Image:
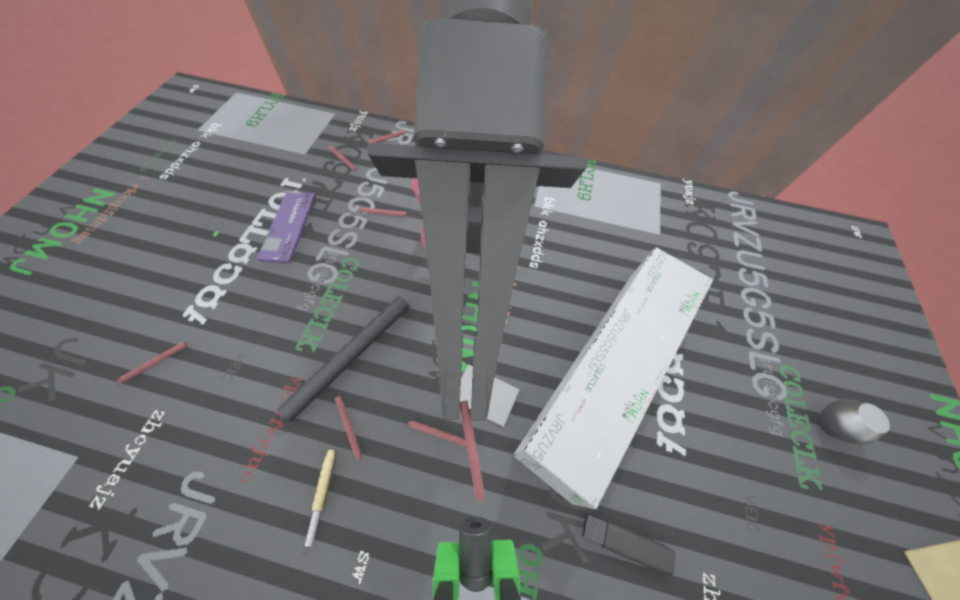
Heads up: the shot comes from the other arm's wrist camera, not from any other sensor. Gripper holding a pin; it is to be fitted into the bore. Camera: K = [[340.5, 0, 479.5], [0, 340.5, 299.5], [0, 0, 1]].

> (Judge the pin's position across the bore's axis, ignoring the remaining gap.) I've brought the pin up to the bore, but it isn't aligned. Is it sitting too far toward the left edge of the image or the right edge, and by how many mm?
The right edge, 2.8 mm
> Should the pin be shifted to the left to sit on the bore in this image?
Yes
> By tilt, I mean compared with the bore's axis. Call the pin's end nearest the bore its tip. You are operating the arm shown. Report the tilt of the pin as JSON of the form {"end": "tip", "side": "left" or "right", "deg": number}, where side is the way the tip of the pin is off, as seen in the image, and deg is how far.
{"end": "tip", "side": "right", "deg": 10}
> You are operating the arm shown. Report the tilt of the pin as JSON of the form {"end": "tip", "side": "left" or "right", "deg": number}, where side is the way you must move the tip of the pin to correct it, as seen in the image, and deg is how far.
{"end": "tip", "side": "left", "deg": 10}
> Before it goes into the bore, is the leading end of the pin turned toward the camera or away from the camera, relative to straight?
toward
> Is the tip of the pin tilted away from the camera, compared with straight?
No
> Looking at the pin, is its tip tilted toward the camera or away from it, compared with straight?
toward
